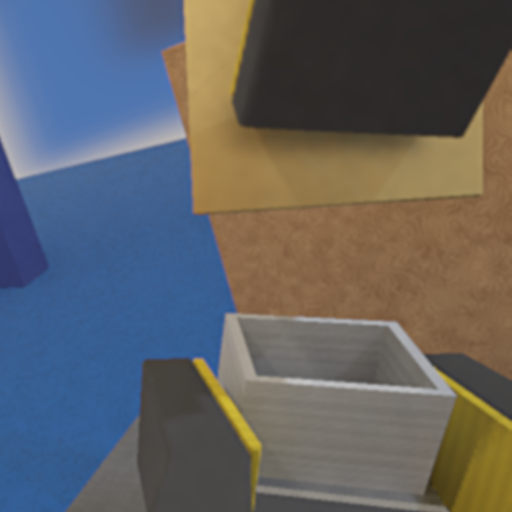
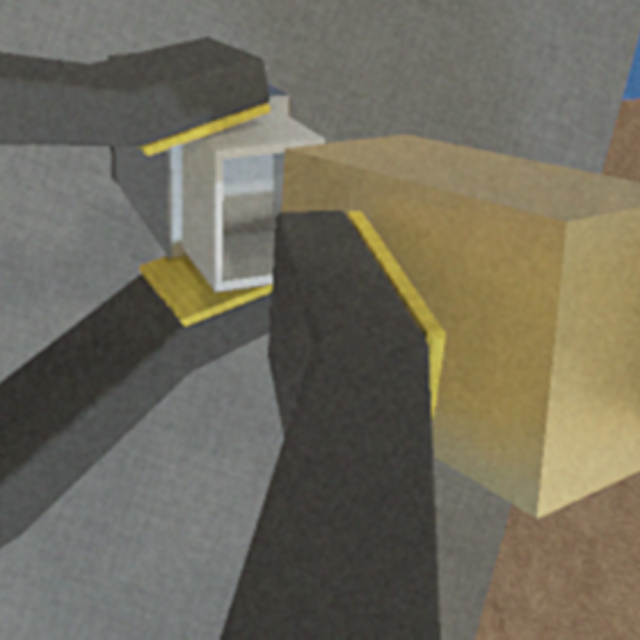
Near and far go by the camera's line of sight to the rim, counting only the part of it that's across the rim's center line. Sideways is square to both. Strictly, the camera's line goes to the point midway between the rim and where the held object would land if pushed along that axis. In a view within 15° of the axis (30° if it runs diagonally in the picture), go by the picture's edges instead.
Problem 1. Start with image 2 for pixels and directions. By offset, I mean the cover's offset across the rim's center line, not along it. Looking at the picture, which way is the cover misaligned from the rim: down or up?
Up
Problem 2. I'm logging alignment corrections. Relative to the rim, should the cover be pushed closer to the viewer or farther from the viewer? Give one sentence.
It should be pushed farther from the viewer.
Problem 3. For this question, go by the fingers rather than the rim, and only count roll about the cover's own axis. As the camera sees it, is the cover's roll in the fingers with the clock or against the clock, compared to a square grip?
with the clock
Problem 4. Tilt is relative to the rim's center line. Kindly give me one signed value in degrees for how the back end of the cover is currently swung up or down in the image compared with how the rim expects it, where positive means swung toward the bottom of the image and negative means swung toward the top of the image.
-16°
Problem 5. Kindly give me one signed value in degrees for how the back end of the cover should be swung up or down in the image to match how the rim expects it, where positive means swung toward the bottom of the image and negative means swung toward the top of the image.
+16°
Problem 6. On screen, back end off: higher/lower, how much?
Higher, 16°
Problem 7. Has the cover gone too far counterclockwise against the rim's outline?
No
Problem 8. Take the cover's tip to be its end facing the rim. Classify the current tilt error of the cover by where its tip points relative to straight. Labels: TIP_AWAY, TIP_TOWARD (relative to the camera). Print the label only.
TIP_TOWARD
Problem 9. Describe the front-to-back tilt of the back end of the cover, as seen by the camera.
Leaning away from the camera
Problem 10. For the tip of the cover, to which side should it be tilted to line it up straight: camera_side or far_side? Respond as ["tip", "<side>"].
["tip", "far_side"]
